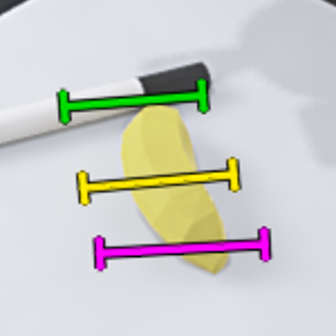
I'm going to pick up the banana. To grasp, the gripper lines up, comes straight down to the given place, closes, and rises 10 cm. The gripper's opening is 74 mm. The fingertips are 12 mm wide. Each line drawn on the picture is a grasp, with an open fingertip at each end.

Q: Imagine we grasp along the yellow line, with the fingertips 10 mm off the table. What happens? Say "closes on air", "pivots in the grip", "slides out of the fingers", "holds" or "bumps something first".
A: holds
